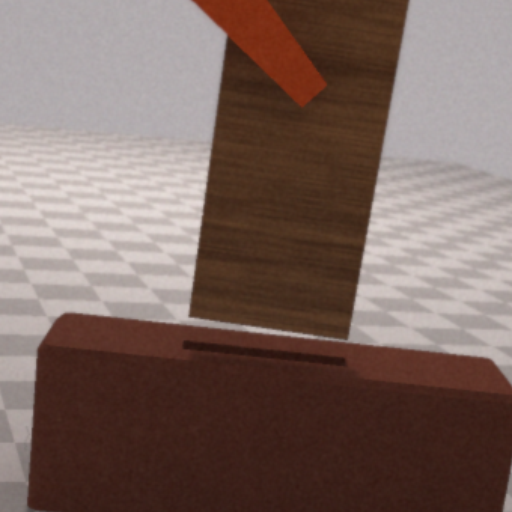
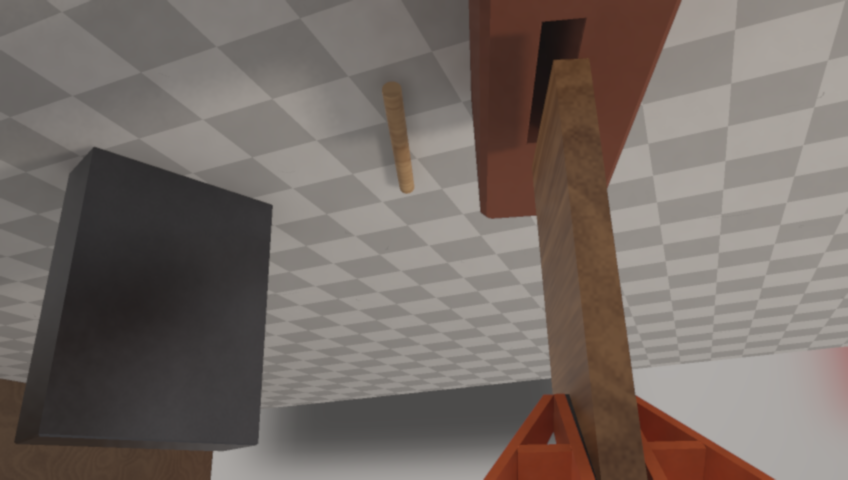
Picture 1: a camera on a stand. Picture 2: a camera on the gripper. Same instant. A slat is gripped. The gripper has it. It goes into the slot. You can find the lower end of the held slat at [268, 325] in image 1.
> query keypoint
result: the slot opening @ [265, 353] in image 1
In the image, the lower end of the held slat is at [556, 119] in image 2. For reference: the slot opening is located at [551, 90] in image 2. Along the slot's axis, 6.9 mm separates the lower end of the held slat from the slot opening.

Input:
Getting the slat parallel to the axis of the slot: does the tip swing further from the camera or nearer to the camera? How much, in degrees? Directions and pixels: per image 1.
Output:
Nearer, 1 deg
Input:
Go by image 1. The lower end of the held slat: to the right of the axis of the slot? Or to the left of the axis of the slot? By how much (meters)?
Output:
0.000 m
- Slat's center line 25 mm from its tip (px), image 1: [284, 224]
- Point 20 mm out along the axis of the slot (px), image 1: [275, 272]
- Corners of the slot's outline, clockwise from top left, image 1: [183, 340], [345, 357], [348, 366], [182, 348]
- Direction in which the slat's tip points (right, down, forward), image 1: [-0.15, 0.95, 0.29]
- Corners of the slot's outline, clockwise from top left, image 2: [541, 22], [585, 18], [559, 141], [526, 144]
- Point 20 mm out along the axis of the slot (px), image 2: [564, 178]
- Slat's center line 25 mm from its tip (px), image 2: [569, 238]
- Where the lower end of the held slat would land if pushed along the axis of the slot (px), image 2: [552, 90]
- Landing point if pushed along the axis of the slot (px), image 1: [264, 353]
